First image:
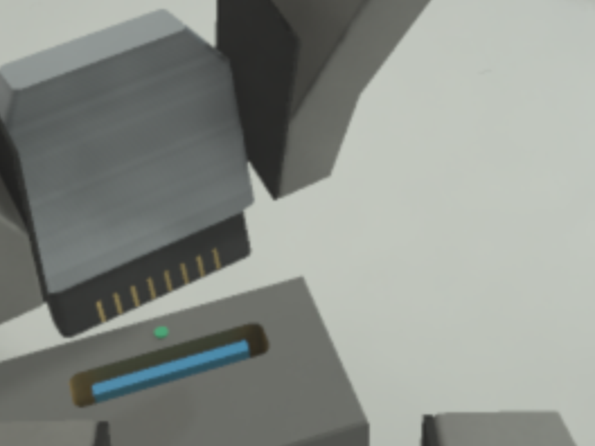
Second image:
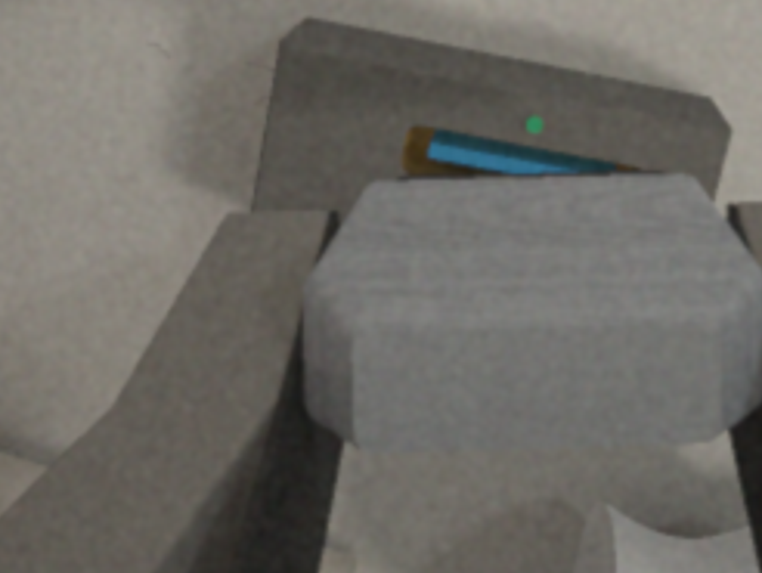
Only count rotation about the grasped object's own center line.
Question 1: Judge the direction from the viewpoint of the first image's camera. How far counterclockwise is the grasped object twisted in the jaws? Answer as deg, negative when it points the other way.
0

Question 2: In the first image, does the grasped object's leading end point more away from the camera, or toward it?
Away
